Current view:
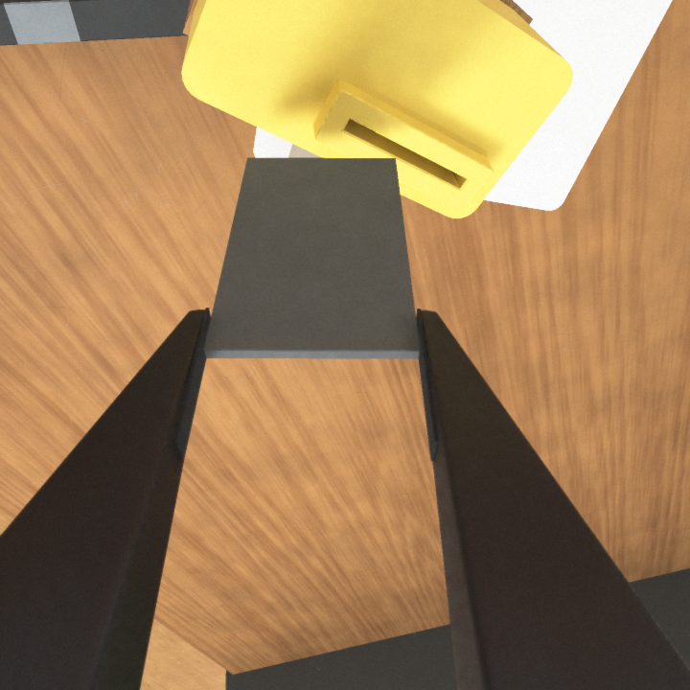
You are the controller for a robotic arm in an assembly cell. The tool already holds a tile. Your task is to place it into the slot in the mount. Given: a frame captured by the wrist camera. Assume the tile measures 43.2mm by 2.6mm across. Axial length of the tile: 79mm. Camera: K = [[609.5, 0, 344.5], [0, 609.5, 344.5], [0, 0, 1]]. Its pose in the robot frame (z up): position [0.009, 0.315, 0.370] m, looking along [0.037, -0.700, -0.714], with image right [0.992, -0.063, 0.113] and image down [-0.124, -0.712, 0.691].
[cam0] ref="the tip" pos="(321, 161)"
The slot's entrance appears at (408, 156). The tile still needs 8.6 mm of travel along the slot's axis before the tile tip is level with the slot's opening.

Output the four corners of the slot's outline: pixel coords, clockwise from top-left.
(349, 119), (467, 179), (460, 189), (343, 130)
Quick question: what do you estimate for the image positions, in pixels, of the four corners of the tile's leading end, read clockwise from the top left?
(247, 157), (395, 157), (395, 166), (248, 165)
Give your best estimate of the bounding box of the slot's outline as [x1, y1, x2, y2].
[343, 119, 467, 189]
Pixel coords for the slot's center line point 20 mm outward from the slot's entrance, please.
(421, 188)
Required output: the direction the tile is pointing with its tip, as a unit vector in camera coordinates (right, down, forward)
[0.00, -0.70, 0.71]
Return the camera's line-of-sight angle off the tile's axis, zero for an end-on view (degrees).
28°
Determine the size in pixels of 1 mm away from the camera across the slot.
2.9
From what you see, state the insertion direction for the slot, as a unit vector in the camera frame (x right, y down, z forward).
[-0.11, -0.69, 0.71]
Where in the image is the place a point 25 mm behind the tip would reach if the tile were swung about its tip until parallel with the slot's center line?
(329, 206)
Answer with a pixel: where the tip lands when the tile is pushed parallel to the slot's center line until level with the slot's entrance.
(319, 148)
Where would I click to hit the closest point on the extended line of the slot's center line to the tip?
(413, 169)
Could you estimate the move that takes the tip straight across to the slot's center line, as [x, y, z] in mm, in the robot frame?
[27.3, -6.0, 0.0]
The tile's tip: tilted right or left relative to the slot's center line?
right
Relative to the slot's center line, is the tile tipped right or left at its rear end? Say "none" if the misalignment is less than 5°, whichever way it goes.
left
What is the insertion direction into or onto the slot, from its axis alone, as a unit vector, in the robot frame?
[0.00, 0.00, -1.00]
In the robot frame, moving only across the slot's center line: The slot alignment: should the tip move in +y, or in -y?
-y
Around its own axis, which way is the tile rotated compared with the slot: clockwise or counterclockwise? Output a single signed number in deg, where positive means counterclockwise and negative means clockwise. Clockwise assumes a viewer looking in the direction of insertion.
29
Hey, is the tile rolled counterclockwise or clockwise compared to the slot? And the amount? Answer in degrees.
counterclockwise, 29°
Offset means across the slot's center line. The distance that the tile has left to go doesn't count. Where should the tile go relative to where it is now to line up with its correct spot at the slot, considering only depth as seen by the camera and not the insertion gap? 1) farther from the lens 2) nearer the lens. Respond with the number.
1
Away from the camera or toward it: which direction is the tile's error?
Toward the camera.
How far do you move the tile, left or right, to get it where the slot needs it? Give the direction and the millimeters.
25 mm right
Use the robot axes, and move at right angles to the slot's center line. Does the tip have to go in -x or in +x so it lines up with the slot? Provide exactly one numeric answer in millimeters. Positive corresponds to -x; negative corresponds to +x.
-27
